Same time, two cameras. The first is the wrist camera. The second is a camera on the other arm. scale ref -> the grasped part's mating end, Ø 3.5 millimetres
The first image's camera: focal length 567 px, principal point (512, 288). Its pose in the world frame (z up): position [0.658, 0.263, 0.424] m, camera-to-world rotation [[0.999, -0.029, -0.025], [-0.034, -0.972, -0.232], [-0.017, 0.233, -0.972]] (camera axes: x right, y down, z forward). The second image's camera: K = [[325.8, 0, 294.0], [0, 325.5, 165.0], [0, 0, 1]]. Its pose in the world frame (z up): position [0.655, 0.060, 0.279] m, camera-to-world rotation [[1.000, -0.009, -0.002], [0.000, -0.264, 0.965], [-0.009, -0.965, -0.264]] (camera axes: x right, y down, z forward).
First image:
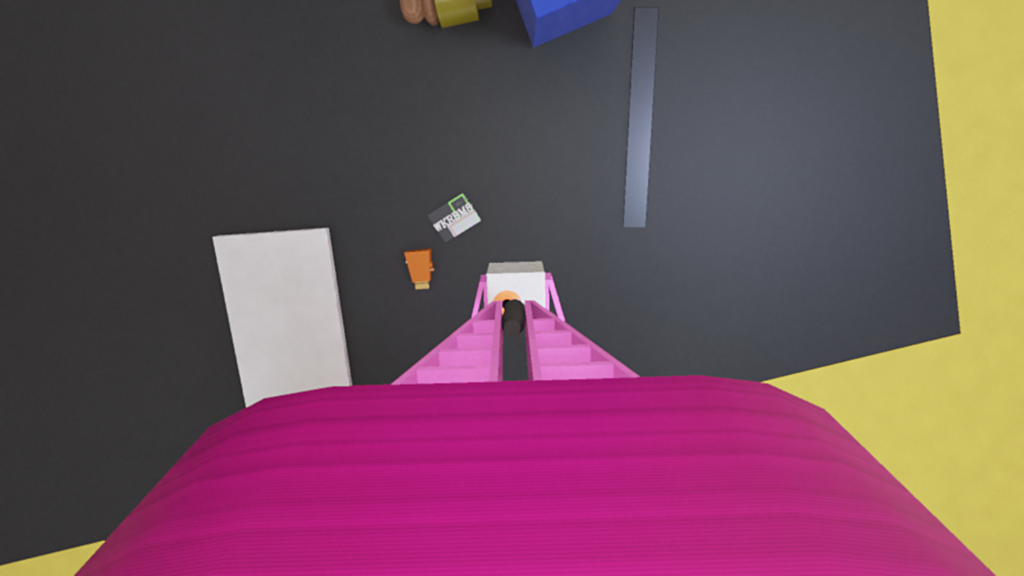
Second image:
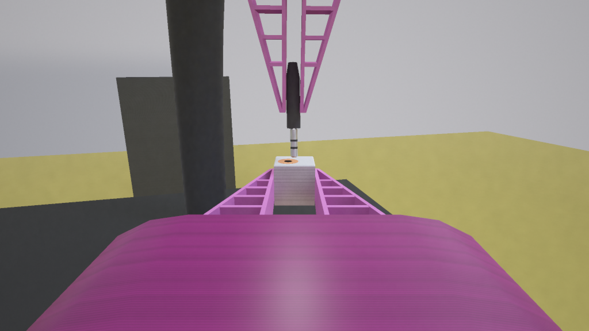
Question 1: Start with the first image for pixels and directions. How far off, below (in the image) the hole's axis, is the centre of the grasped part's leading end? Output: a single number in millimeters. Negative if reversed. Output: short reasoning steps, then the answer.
Tip at (516, 302), hole at (507, 304)
Gap along the axis ≈ 1.8 mm
Pushed straight in, it lands at (516, 301)
Its miss has a component of 3.1 px up in the image
Scale that way ≈ 2.86 px/mm
Offset = 3.1 / 2.86 = 1.1 mm
Answer: -1.1

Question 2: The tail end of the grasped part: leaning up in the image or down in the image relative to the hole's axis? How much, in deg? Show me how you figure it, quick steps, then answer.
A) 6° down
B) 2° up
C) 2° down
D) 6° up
Tip at (516, 302)
30 mm back along its center line: (513, 318)
If it were straight, that would be at (515, 330)
The difference has a component of 11.3 px up in the image
At about 3.39 px/mm, that's 11.3 / 3.39 = 3.3 mm
Its tail end leans asin(3.3 / 30) = 6° that way, so its tip points down in the image
Answer: D
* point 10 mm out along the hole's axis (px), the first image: (506, 312)
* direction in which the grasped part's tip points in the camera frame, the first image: [0.03, -0.12, 0.99]
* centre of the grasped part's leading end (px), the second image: (294, 157)
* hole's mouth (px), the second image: (288, 161)
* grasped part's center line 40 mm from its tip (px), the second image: (292, 72)
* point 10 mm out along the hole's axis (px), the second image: (288, 141)
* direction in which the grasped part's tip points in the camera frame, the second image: [0.02, 0.99, 0.15]
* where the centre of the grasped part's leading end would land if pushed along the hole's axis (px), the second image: (294, 160)

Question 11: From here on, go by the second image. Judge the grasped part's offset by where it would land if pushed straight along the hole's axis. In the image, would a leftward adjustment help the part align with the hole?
Yes

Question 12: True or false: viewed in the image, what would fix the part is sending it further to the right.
False
